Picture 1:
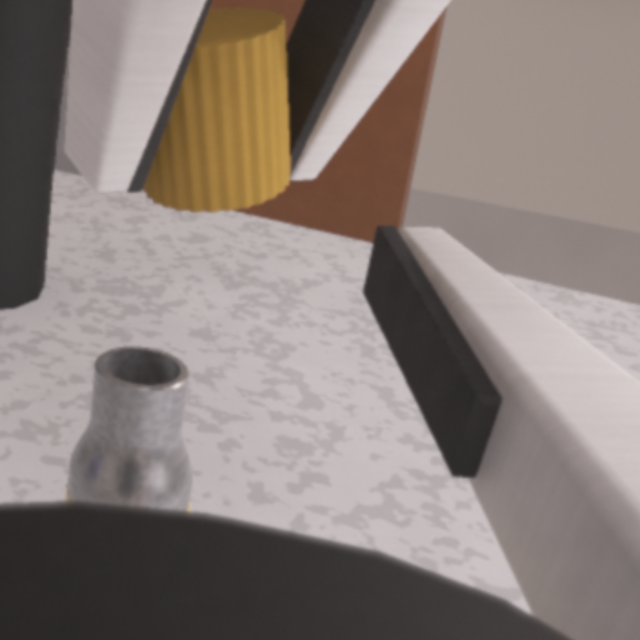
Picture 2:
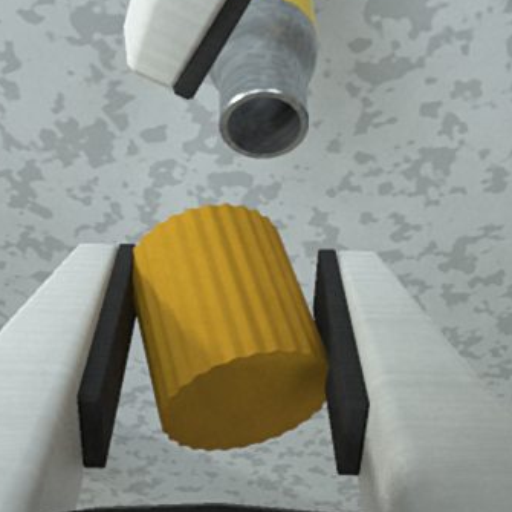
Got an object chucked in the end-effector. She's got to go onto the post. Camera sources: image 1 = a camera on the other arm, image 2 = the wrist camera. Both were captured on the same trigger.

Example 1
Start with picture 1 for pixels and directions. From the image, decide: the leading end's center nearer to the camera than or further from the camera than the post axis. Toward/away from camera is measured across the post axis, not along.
Further

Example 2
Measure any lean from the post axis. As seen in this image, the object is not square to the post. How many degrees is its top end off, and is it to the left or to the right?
11 degrees, to the left

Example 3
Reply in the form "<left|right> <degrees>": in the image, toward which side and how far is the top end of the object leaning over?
left 11

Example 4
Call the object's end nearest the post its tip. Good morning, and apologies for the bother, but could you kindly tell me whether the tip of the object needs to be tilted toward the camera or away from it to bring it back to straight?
Toward

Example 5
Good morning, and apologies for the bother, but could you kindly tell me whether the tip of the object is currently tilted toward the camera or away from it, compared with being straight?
Away
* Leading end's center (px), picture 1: (215, 181)
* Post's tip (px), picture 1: (142, 366)
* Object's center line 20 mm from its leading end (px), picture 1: (205, 45)
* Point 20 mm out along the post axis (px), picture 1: (155, 241)
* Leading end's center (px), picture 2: (205, 260)
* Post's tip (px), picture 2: (264, 126)
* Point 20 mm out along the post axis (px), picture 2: (267, 219)
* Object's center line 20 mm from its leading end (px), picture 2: (244, 386)
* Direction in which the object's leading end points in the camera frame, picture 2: [-0.24, -0.74, 0.63]
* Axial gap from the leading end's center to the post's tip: 28.6 mm
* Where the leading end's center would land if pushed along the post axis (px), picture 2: (209, 120)
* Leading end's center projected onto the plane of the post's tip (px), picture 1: (192, 359)
